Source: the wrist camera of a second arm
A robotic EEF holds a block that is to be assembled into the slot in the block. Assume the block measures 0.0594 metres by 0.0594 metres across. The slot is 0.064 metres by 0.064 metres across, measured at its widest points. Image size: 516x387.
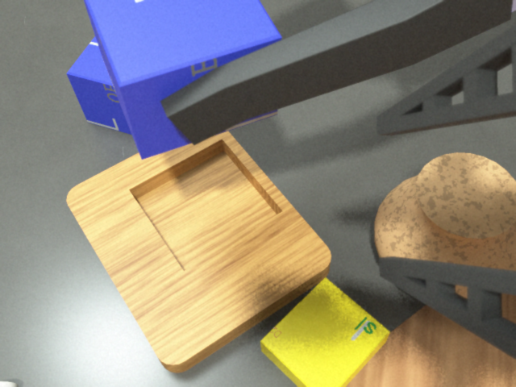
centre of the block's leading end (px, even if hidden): (187, 86)
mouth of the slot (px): (204, 200)
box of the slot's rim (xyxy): [128, 139, 282, 271]
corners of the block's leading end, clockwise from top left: (105, 60), (224, 24), (274, 115), (143, 158)
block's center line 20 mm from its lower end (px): (182, 54)
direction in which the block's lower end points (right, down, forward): [-0.01, 0.50, 0.87]
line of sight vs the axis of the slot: 34 degrees
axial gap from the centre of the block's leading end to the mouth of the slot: 91.9 mm
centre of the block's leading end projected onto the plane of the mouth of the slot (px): (210, 201)
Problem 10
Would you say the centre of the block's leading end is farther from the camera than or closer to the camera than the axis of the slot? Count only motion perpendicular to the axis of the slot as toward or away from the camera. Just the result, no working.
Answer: closer
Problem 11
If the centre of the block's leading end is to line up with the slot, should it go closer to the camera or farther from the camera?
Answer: farther
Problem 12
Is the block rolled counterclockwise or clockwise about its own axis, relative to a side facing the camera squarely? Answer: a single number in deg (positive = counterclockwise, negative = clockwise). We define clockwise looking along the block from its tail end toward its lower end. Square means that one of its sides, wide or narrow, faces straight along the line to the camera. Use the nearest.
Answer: 13
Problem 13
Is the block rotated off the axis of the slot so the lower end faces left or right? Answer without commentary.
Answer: left
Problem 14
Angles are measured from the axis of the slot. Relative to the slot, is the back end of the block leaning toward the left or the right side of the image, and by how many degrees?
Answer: Toward the right side, 2 degrees
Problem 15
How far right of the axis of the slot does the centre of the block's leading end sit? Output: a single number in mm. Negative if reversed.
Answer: 3.4
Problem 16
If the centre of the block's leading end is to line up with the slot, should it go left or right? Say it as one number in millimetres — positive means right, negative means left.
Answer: -3.4
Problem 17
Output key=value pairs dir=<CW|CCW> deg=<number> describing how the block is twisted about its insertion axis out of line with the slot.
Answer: dir=CW deg=11
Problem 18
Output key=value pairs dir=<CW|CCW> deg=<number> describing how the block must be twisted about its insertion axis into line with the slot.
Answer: dir=CCW deg=11
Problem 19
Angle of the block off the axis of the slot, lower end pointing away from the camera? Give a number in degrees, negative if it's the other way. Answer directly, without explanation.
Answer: 4
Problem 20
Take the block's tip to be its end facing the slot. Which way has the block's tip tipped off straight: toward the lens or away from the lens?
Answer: Away from the lens, by 4°.
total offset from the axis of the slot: 3.9 mm
